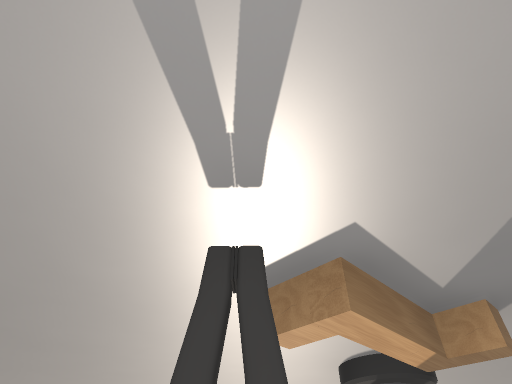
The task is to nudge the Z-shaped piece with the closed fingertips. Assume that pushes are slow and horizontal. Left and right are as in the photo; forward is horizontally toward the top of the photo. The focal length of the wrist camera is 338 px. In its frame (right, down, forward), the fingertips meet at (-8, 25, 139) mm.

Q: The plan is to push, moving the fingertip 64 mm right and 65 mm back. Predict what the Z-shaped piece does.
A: It slides along with almost no turn.

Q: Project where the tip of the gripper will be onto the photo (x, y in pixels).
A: (357, 316)
